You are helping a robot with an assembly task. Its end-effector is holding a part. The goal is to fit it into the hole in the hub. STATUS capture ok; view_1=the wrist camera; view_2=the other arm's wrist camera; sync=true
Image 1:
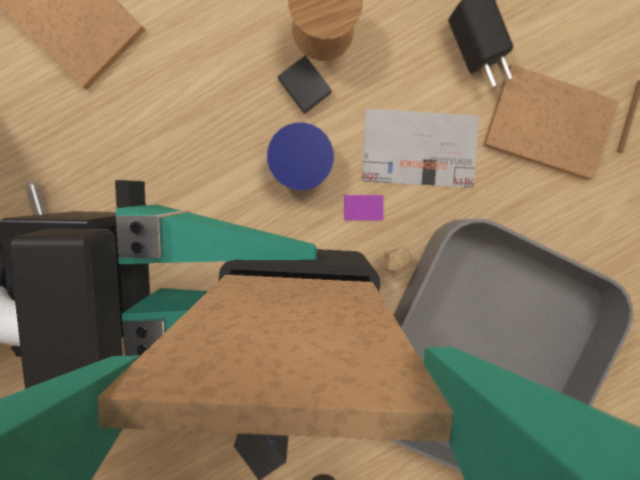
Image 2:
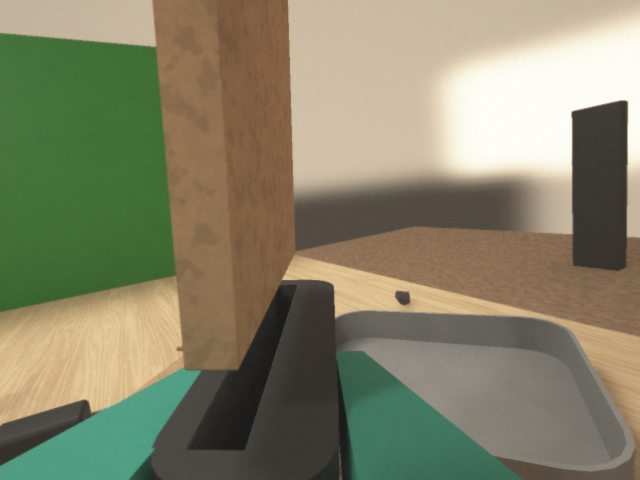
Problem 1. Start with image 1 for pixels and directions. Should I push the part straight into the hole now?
Yes. It's lined up and straight, so push it straight in.

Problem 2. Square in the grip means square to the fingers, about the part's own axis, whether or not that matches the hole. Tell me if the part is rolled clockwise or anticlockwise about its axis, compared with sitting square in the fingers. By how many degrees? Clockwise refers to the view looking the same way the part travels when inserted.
Clockwise, 4°

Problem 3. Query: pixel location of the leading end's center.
(299, 285)

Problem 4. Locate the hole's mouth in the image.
(299, 279)

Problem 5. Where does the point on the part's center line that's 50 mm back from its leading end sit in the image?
(291, 333)

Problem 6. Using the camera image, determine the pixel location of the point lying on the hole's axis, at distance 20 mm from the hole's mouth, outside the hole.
(297, 293)

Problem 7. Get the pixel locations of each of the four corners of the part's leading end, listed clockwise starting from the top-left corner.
(225, 274), (372, 282), (371, 295), (225, 288)

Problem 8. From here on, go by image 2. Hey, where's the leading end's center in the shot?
(264, 285)

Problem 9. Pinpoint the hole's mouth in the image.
(266, 330)

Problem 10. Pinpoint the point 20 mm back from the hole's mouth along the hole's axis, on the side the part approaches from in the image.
(262, 227)

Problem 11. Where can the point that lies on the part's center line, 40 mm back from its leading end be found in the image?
(254, 59)

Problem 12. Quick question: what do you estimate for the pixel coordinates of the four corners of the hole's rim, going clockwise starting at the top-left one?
(275, 284), (297, 284), (244, 448), (188, 448)

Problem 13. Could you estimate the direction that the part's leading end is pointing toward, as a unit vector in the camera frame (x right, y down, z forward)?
[0.02, 0.99, 0.16]

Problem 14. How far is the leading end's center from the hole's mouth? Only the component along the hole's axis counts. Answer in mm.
9 mm

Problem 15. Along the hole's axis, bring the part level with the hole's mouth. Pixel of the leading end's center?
(266, 330)

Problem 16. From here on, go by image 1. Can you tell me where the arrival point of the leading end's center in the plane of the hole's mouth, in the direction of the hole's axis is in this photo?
(300, 279)
